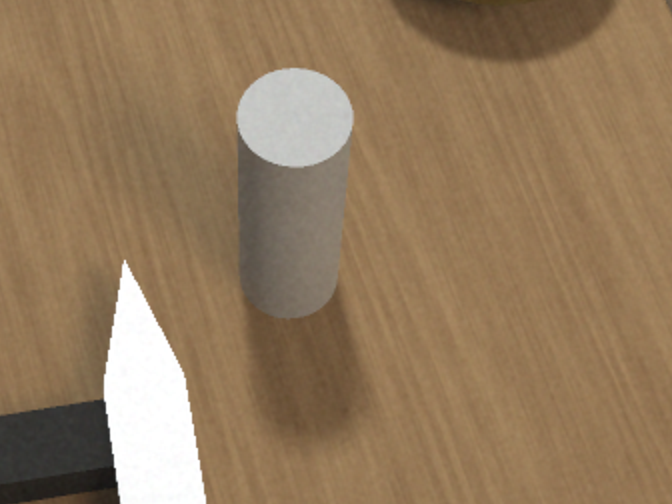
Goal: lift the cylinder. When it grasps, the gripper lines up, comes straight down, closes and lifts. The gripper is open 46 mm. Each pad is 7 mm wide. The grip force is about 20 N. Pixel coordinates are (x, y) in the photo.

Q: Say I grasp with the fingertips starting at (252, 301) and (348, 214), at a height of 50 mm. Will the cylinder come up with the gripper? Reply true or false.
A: false
